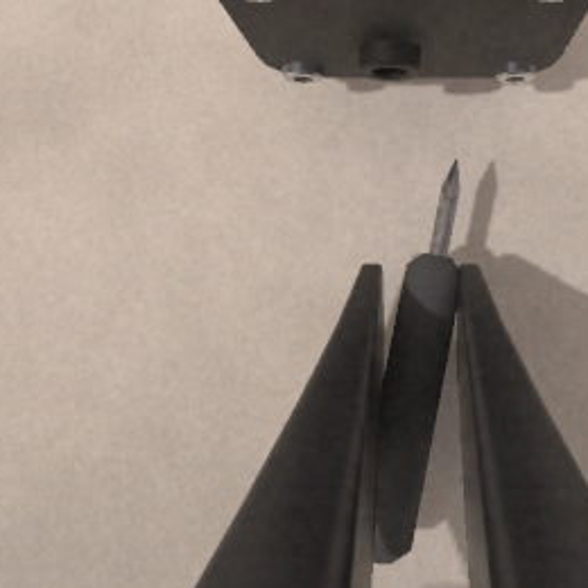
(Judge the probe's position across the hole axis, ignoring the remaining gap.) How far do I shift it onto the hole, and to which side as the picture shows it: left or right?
8.7 mm to the left

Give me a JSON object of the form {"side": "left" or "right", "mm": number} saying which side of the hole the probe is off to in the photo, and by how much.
{"side": "right", "mm": 8.7}

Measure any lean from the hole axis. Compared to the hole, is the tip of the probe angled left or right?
Right.

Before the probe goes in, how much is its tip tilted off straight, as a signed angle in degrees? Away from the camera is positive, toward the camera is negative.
-3°

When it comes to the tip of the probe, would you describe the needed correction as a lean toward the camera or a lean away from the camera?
Away

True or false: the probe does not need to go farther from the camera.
True

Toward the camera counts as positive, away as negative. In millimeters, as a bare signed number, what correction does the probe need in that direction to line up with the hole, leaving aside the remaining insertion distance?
10.8
